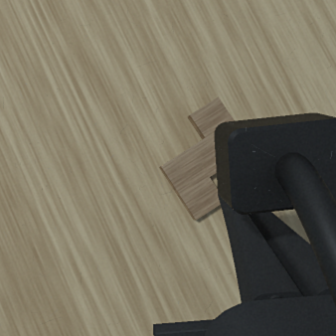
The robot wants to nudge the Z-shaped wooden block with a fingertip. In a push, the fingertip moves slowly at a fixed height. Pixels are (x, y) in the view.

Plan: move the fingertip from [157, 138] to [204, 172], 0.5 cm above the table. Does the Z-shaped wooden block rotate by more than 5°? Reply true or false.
true
